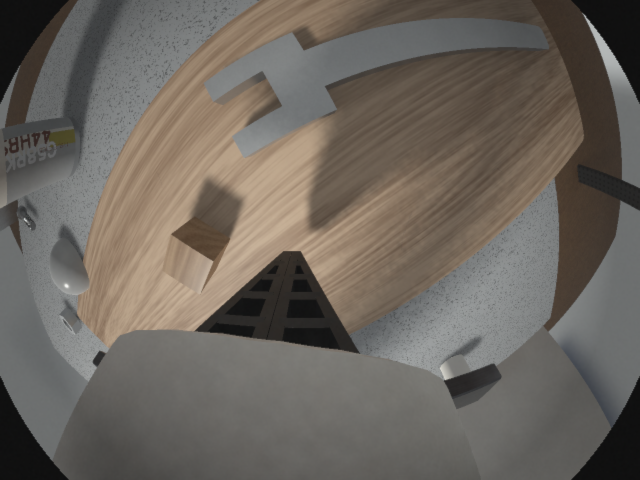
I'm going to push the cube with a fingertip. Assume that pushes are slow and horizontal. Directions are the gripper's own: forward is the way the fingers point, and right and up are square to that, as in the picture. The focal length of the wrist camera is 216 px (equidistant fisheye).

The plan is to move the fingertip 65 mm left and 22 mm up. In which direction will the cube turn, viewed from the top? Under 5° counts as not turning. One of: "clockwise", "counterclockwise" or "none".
counterclockwise

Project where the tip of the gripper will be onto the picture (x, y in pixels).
(167, 228)

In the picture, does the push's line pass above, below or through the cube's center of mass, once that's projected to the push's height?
Above it
